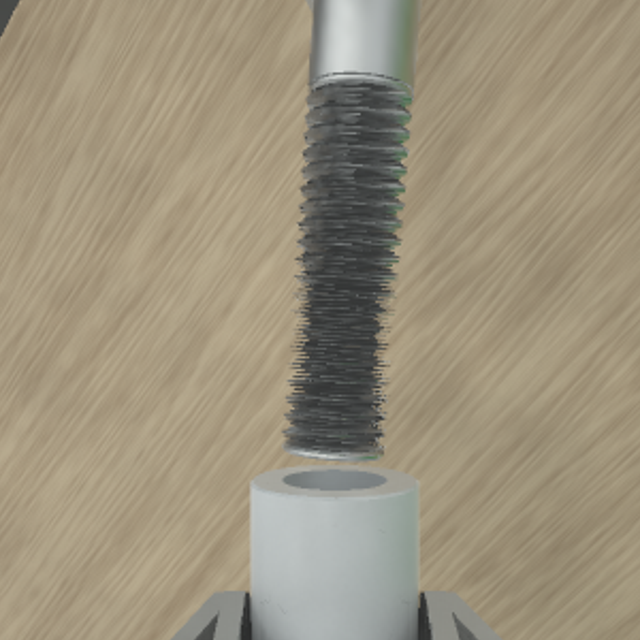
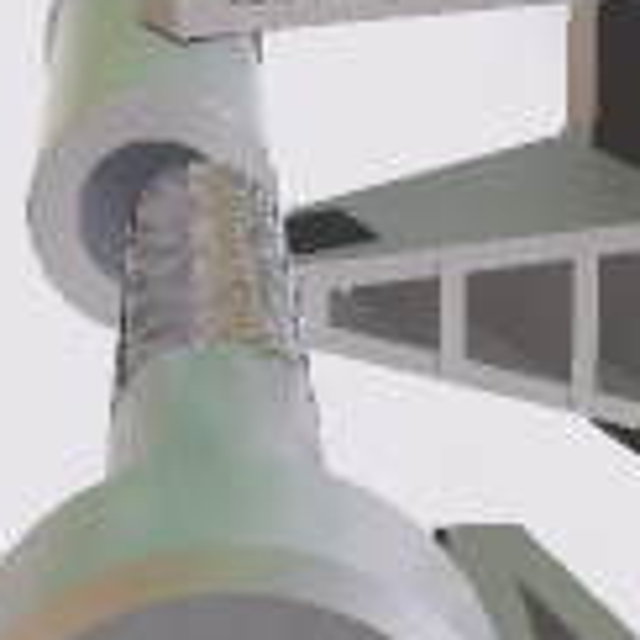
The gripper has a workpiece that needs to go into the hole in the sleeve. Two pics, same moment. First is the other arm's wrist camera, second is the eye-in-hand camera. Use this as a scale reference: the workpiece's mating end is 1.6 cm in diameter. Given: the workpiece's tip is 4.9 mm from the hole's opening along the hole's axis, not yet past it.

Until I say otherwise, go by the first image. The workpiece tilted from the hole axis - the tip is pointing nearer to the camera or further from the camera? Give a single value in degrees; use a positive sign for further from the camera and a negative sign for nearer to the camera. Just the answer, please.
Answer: -1
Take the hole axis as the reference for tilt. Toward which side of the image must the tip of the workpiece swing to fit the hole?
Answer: Right
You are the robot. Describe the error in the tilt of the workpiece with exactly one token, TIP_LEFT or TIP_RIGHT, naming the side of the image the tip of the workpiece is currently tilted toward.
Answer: TIP_LEFT
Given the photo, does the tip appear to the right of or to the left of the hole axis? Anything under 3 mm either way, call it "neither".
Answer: neither
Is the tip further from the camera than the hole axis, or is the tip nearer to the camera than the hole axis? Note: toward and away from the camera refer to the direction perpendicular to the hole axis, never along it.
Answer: nearer
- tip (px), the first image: (332, 453)
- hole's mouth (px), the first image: (334, 479)
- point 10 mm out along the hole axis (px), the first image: (334, 415)
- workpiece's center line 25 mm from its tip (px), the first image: (345, 285)
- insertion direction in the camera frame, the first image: [0.00, 1.00, 0.08]
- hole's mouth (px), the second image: (155, 216)
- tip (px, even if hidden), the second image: (204, 236)
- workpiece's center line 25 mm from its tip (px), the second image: (208, 320)
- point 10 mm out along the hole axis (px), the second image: (156, 252)
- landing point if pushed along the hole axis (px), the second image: (203, 218)
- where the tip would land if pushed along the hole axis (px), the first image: (332, 485)
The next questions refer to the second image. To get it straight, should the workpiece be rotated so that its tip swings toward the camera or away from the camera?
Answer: Toward the camera
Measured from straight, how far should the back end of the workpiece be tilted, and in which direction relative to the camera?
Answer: 4°, away from the camera
